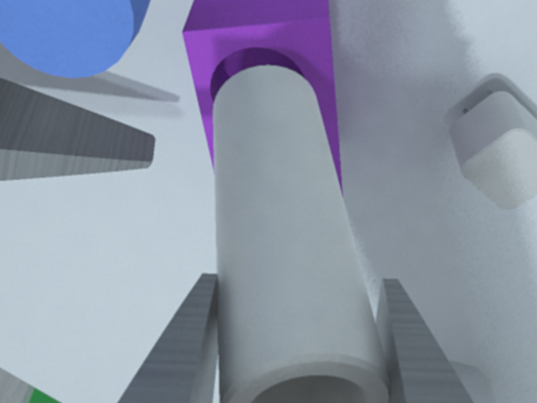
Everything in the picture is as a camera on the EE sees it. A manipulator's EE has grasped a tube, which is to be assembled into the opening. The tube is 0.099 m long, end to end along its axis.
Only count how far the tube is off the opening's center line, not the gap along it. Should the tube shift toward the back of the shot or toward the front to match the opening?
Toward the back
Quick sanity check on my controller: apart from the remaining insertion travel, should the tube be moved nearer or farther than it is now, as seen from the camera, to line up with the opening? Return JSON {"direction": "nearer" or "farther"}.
{"direction": "farther"}
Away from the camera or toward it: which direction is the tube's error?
Toward the camera.
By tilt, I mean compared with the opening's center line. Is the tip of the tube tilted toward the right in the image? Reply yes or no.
no
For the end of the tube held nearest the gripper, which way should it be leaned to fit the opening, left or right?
left
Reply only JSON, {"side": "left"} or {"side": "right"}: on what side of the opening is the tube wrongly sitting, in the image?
{"side": "right"}
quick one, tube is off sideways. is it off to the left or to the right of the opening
to the right
